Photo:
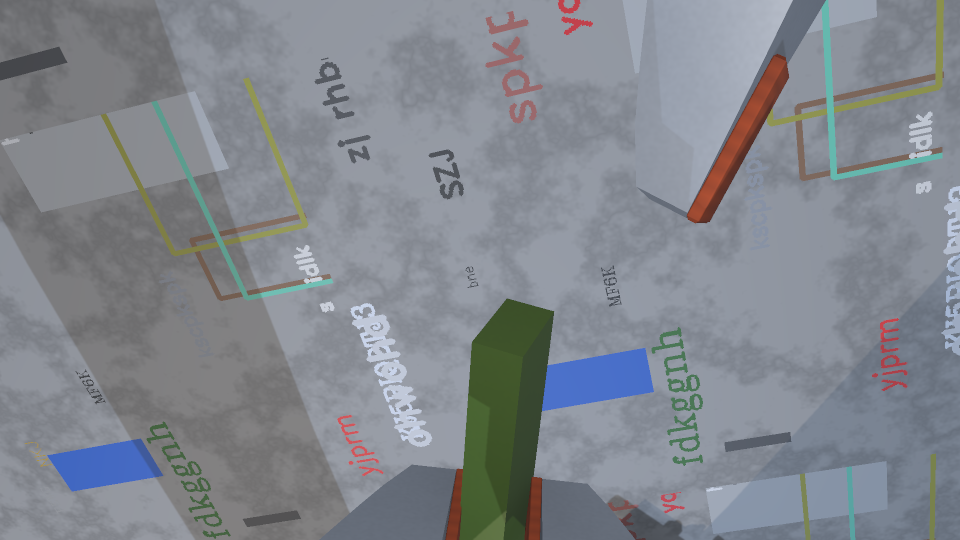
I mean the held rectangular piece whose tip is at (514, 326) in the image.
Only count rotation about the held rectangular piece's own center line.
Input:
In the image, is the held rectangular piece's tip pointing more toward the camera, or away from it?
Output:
toward
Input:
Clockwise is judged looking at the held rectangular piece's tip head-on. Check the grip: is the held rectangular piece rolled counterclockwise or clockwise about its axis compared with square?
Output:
clockwise
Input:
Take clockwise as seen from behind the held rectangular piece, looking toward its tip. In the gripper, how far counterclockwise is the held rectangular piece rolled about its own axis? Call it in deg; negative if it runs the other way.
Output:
18.3
